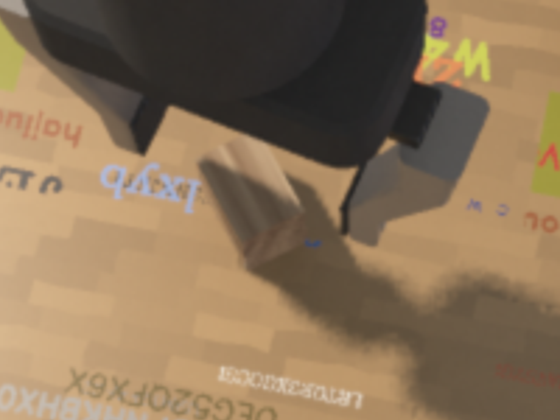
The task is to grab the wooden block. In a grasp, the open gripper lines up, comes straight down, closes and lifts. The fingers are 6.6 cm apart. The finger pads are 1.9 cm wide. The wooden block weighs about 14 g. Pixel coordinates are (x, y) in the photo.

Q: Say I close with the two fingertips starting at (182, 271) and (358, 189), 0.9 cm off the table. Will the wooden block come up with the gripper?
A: Yes.
